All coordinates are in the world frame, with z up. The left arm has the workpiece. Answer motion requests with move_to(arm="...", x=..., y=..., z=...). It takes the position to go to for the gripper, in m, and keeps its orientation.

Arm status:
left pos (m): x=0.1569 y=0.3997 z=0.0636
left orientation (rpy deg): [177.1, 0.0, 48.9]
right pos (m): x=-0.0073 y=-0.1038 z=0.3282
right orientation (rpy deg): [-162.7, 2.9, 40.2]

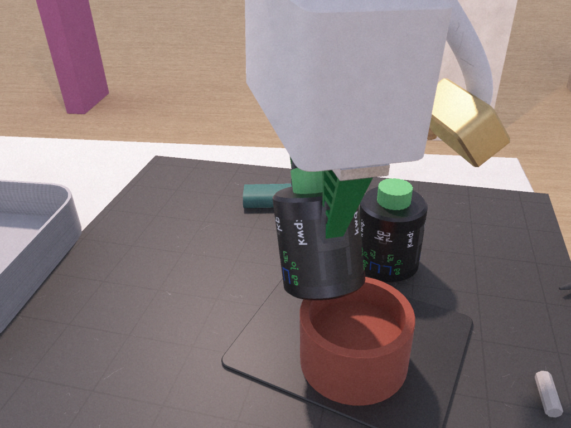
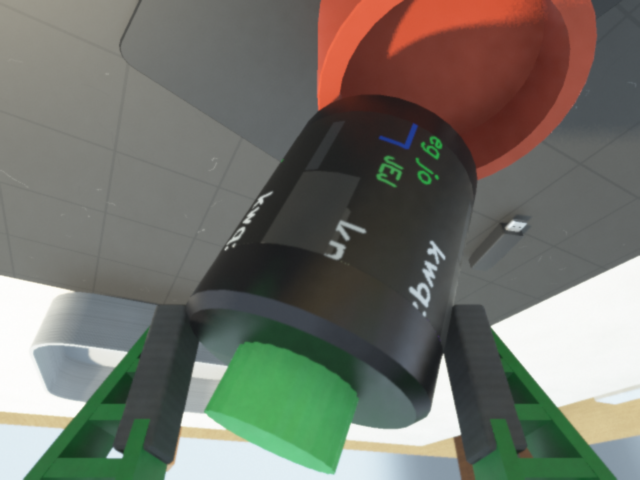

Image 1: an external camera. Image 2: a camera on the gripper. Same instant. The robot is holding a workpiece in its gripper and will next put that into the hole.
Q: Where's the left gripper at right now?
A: x=0.1569 y=0.3997 z=0.0636
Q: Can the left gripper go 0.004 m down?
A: move_to(arm="left", x=0.1569, y=0.3997, z=0.0596)
